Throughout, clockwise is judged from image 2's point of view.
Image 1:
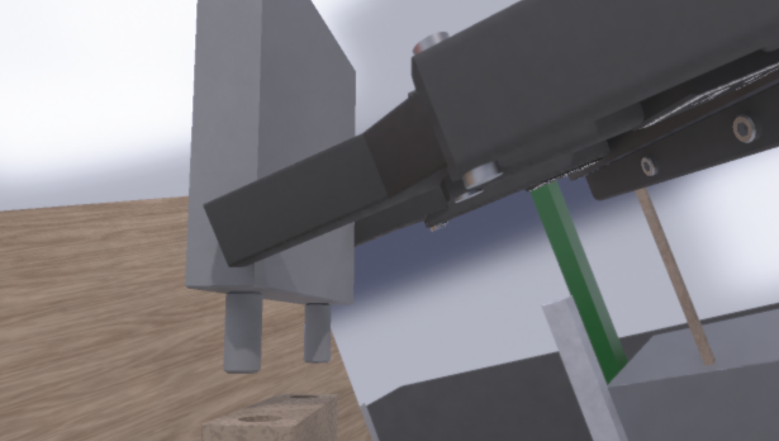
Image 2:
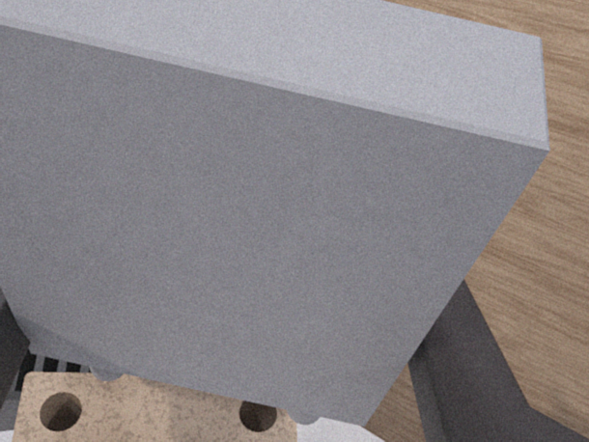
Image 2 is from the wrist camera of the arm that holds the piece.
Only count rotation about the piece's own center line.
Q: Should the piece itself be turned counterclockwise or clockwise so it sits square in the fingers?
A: counterclockwise
